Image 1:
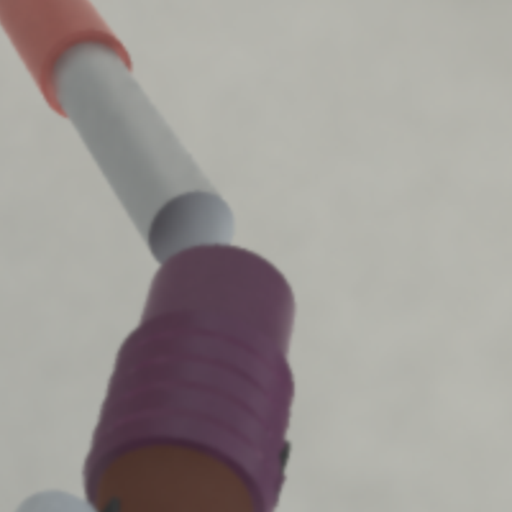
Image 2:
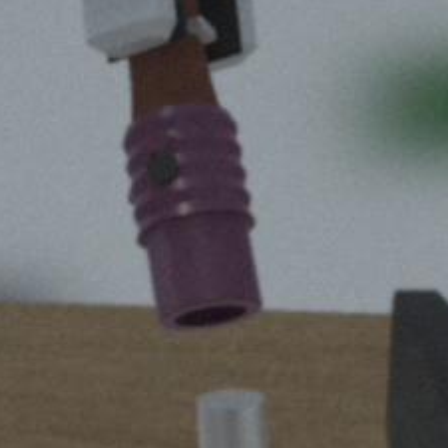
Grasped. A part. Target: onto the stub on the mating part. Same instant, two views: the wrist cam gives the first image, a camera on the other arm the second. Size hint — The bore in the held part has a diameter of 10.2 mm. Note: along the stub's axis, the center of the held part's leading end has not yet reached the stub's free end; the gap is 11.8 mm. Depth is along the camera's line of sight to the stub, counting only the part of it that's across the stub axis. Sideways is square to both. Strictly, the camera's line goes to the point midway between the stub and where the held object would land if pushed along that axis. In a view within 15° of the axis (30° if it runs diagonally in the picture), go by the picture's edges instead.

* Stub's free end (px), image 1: x=191, y=232
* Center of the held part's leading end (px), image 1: x=222, y=303
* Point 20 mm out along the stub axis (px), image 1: x=254, y=325
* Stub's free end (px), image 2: x=230, y=399
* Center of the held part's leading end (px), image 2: x=210, y=316
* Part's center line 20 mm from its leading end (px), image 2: x=187, y=182
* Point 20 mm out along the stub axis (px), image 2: x=220, y=257
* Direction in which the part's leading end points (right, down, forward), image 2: [0.14, 0.94, -0.33]
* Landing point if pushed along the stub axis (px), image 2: x=216, y=398
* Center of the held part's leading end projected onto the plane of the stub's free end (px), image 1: x=187, y=250
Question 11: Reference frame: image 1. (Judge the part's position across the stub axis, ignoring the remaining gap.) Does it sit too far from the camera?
Yes.
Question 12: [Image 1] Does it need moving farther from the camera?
No.
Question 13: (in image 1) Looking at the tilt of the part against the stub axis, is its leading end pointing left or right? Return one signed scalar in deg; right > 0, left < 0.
26.5
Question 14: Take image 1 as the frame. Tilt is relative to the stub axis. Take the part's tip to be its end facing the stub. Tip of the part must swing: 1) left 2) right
1
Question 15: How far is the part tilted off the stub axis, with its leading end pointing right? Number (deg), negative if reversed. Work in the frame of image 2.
5.6
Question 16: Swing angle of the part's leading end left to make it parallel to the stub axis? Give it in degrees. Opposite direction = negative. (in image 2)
5.6
